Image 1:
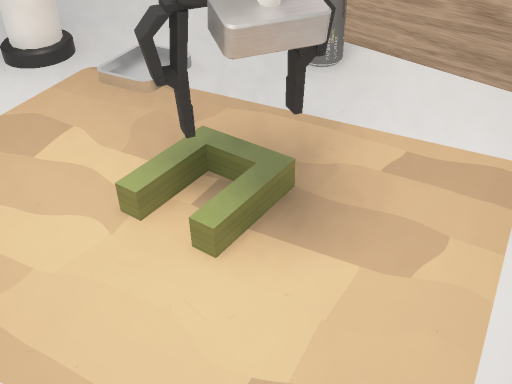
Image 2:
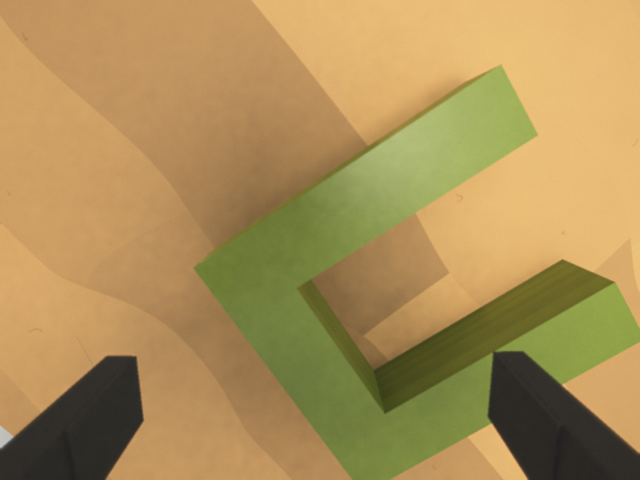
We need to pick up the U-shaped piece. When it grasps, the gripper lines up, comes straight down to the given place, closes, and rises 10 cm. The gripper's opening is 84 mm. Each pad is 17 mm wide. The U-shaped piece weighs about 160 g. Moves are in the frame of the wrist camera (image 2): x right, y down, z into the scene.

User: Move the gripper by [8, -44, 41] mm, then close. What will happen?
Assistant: It's held firmly, and lifts cleanly.
